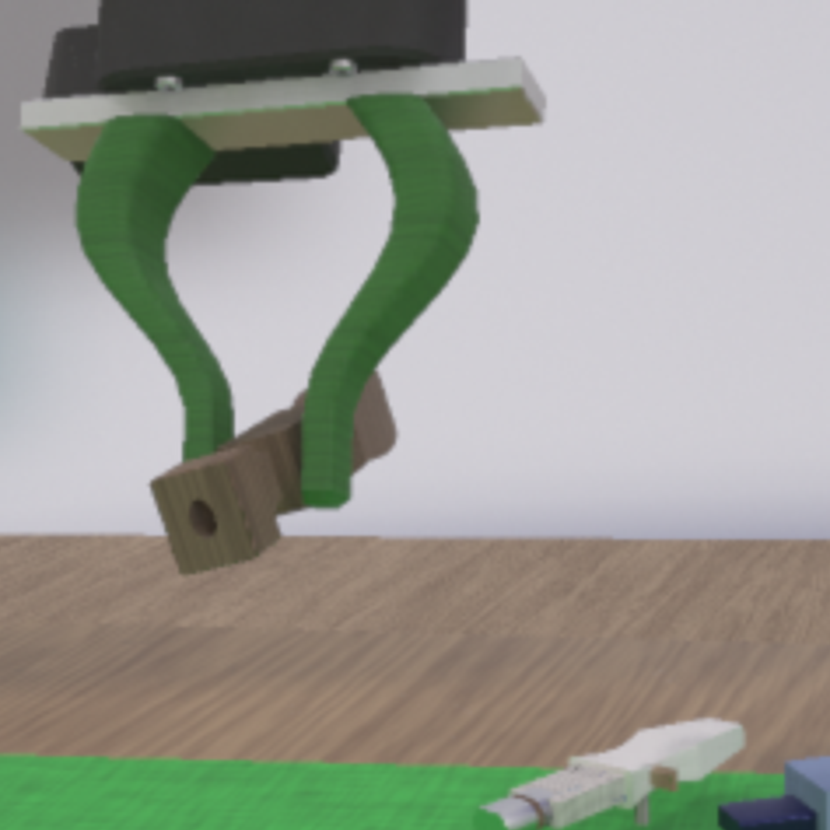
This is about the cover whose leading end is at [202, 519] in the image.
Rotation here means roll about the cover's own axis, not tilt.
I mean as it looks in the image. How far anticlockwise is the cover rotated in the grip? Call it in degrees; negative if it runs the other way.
13
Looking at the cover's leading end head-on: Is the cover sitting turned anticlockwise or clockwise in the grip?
anticlockwise
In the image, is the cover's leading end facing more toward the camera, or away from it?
toward
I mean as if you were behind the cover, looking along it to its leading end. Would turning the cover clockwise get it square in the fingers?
no
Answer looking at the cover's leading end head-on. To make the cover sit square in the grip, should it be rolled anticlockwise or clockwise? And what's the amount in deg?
13 degrees clockwise
